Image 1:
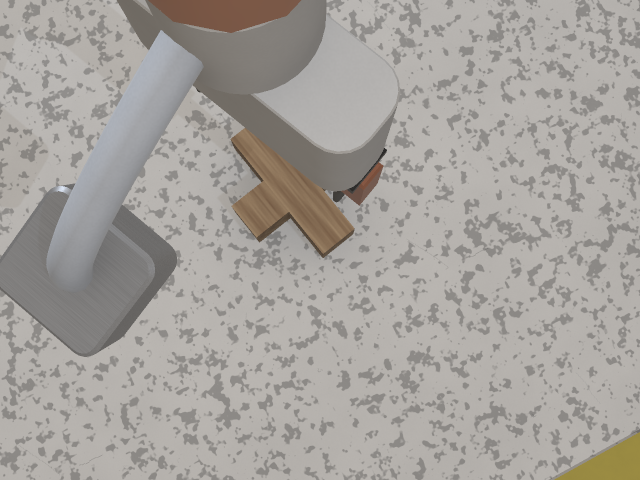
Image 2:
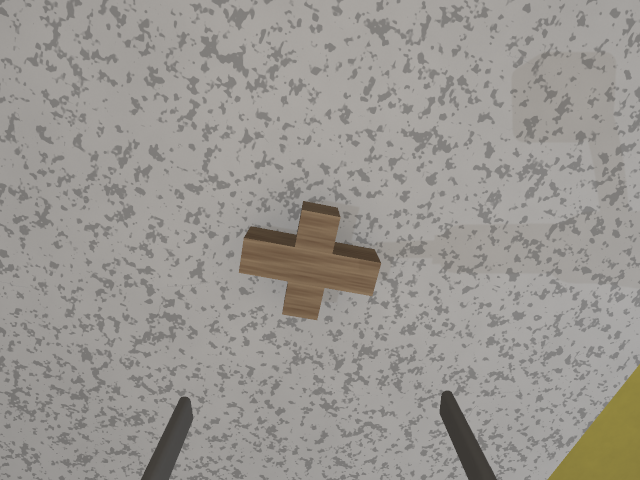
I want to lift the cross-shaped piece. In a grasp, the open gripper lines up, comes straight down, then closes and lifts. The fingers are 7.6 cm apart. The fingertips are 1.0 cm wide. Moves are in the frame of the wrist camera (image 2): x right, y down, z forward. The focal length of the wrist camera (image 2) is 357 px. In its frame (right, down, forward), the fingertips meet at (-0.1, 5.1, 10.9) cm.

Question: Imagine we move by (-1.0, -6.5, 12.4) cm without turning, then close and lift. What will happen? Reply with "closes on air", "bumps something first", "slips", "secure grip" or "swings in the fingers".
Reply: secure grip
